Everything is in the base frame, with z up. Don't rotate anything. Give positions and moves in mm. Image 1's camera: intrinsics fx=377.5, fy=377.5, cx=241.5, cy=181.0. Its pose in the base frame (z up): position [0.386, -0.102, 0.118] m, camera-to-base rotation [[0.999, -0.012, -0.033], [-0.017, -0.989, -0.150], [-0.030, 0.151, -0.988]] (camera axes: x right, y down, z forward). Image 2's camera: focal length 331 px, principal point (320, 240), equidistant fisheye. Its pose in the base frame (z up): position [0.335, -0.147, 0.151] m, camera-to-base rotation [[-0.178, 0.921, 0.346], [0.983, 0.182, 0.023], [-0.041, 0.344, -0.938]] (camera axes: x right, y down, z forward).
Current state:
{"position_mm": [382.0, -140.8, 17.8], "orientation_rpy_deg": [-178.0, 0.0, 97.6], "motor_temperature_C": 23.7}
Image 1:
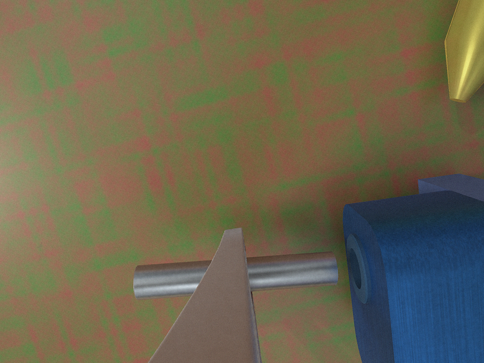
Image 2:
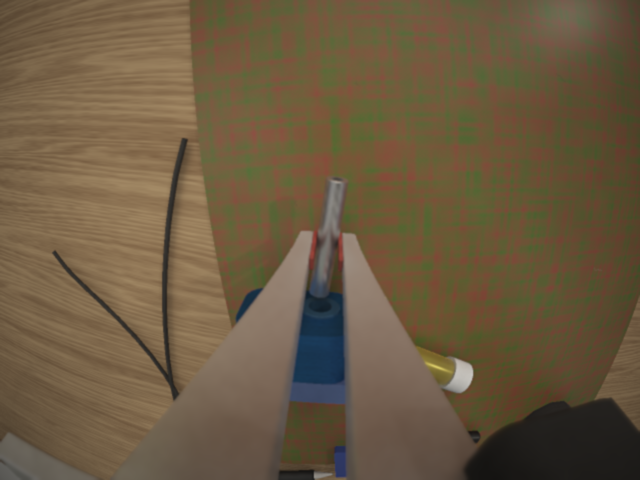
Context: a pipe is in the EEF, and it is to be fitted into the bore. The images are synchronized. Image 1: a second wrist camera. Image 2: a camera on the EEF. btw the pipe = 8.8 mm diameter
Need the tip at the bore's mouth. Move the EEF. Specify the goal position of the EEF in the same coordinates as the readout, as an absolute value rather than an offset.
[386.7, -139.3, 21.9]
